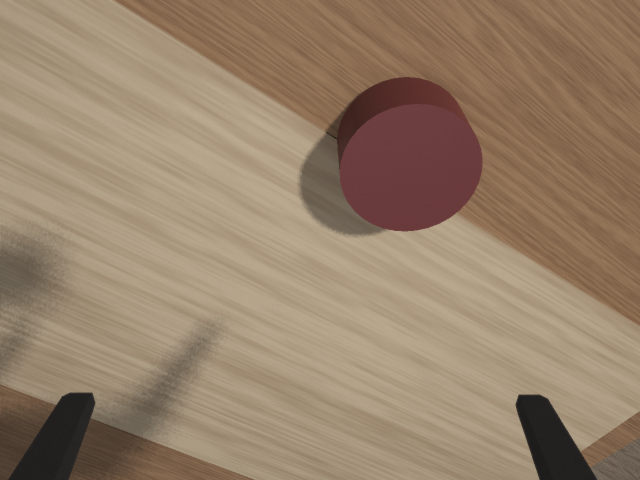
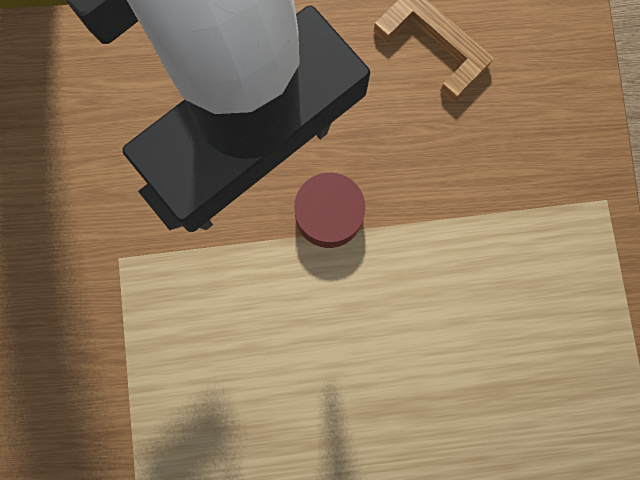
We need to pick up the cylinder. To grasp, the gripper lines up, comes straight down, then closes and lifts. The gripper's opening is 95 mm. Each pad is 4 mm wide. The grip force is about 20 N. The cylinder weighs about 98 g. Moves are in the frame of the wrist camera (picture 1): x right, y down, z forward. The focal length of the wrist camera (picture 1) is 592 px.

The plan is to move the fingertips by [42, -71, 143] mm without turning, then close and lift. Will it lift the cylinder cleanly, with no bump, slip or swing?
Yes.
